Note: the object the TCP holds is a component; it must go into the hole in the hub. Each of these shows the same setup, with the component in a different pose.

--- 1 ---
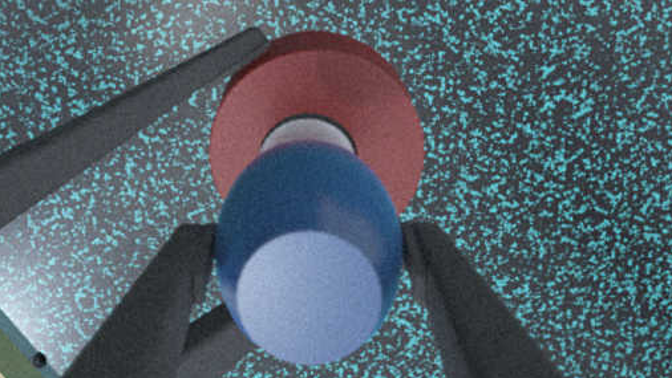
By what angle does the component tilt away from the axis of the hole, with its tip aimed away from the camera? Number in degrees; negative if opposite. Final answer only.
3
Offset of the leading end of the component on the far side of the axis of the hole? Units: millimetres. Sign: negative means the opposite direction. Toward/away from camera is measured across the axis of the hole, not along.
-3
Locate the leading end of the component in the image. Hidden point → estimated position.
[307, 164]

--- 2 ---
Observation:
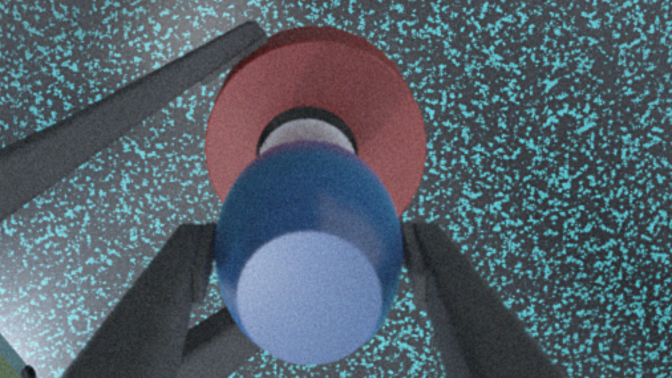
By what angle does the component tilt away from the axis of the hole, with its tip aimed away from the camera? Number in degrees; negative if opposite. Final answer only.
0
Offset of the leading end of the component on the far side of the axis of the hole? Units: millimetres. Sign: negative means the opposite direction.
0
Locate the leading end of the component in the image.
[307, 164]

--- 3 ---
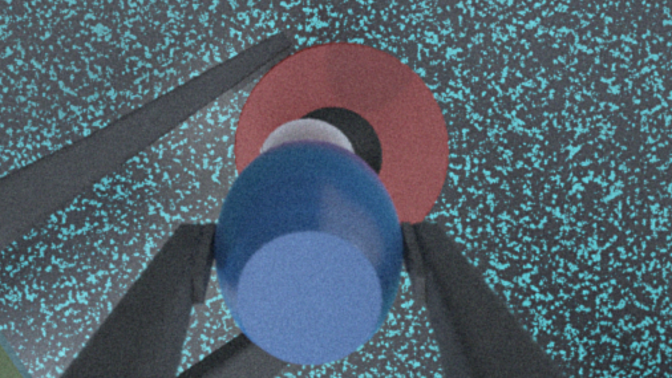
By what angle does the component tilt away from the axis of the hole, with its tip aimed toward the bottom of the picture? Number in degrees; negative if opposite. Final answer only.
-10
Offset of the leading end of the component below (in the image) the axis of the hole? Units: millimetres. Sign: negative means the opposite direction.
0
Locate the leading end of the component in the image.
[307, 164]

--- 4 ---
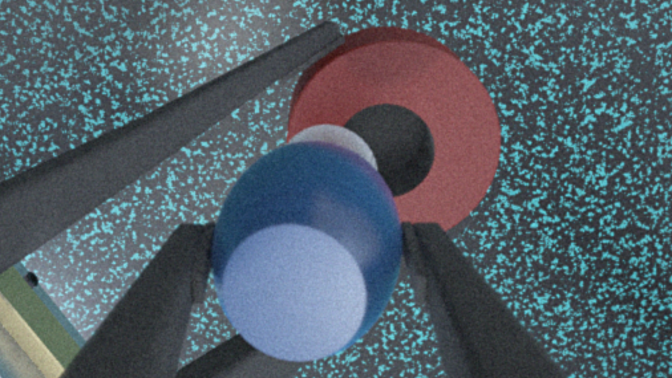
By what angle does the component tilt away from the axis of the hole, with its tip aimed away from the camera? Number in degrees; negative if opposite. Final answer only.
3
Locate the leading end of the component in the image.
[327, 171]

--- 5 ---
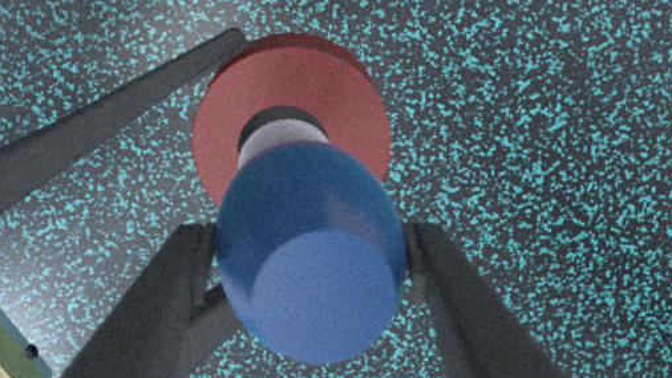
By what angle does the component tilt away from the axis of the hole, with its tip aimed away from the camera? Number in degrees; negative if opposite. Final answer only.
1
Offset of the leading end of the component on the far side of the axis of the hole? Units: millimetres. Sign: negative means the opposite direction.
-5
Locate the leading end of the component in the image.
[286, 165]

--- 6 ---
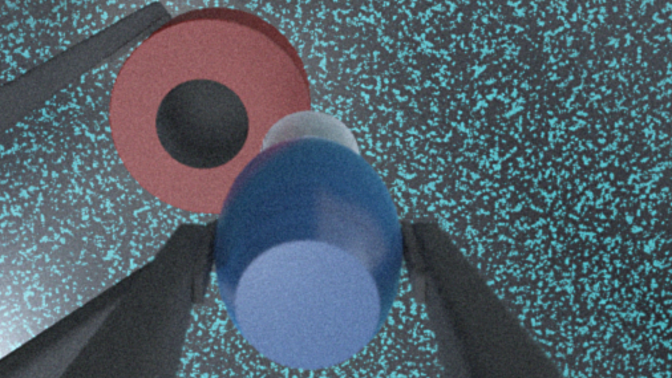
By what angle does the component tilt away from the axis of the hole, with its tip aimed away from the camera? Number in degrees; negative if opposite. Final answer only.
-3
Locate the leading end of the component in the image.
[309, 155]

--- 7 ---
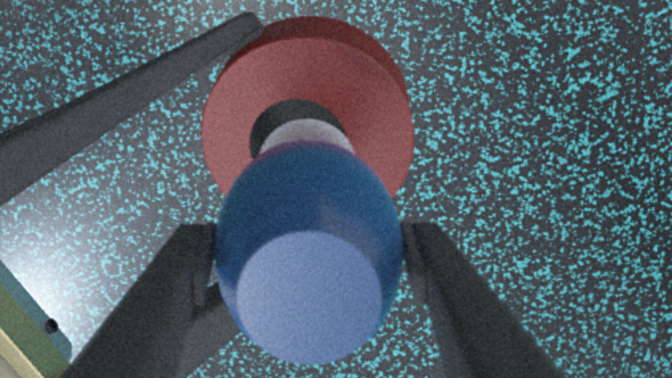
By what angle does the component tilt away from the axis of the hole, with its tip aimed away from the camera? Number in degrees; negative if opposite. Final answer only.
6
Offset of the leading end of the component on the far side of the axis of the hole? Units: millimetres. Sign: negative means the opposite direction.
-1
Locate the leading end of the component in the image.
[307, 164]

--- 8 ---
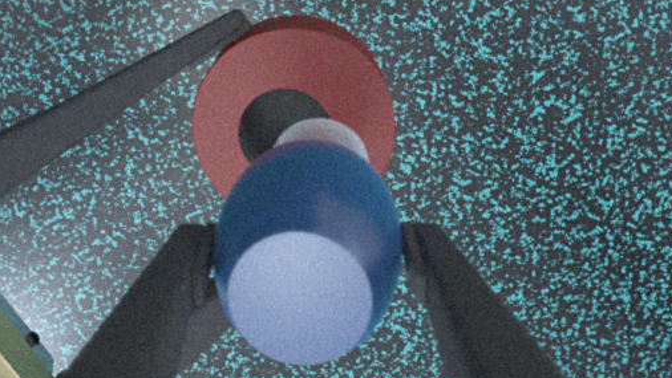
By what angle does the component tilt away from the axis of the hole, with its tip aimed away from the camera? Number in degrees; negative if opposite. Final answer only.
0
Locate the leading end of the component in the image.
[319, 164]
